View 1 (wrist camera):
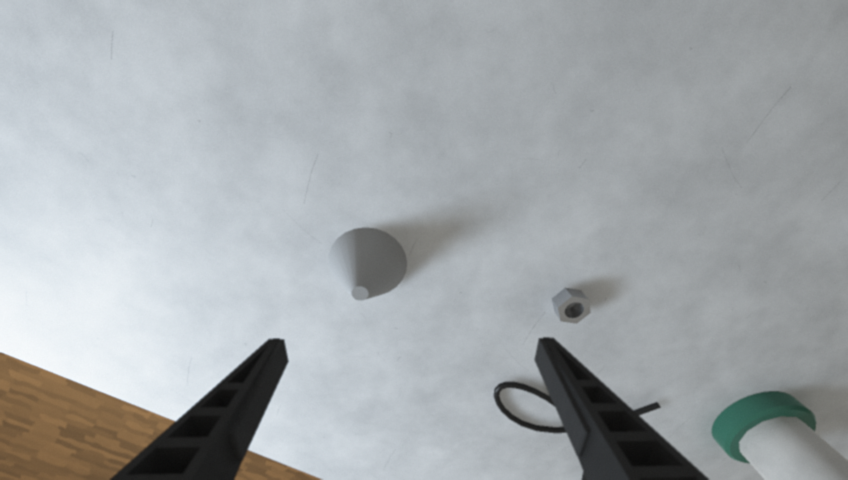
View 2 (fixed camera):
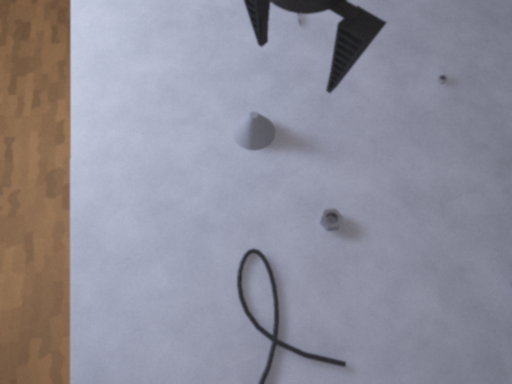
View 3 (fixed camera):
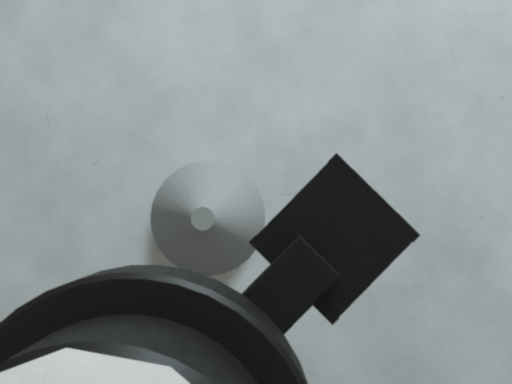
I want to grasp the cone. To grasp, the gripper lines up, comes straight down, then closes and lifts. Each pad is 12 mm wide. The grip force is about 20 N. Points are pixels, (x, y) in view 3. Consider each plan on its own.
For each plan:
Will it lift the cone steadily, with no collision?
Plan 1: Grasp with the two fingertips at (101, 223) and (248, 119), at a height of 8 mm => No
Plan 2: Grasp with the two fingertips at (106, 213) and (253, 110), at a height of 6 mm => No
